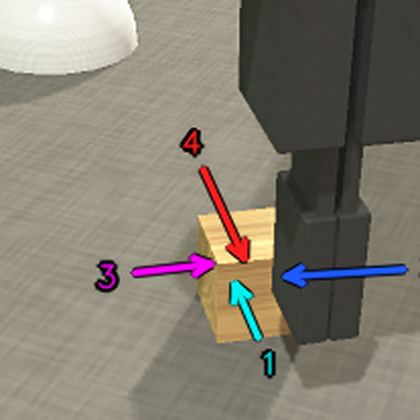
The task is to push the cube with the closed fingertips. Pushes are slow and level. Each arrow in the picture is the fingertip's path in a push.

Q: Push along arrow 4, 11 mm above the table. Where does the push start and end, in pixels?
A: From [203, 169] to [244, 258]

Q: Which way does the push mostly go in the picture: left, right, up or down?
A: down

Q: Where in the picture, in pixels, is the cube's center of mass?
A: [252, 273]

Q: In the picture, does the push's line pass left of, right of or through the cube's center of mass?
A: Through it

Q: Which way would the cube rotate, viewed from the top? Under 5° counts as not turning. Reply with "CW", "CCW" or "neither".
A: neither
